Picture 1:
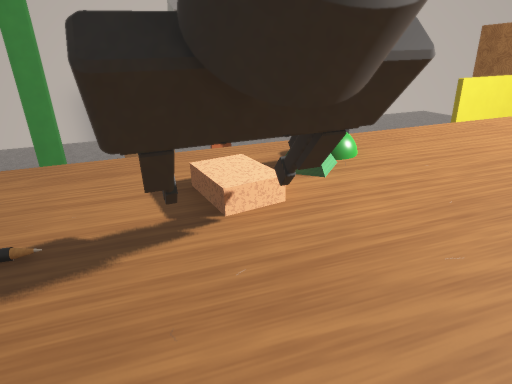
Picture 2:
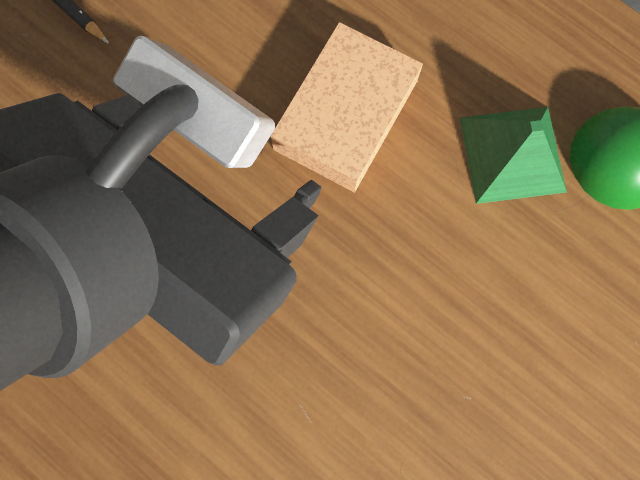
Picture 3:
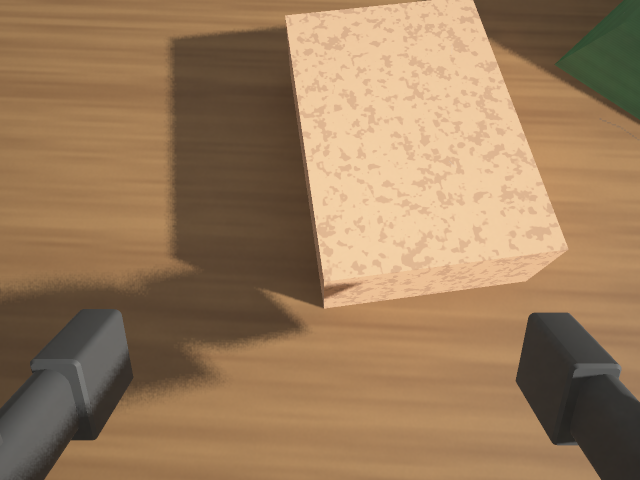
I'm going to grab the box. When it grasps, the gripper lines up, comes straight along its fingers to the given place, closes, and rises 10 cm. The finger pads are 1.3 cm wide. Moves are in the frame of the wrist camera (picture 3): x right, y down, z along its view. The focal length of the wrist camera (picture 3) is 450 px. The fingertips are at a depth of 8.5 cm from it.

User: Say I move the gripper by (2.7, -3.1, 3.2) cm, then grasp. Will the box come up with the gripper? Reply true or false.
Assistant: true

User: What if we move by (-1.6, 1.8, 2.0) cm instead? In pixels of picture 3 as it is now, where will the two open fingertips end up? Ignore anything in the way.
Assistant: (95, 403) and (412, 406)

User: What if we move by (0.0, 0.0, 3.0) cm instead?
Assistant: (177, 318) and (468, 320)

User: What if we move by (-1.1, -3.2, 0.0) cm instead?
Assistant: (68, 178) and (460, 179)

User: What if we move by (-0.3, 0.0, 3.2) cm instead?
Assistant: (168, 316) and (452, 318)
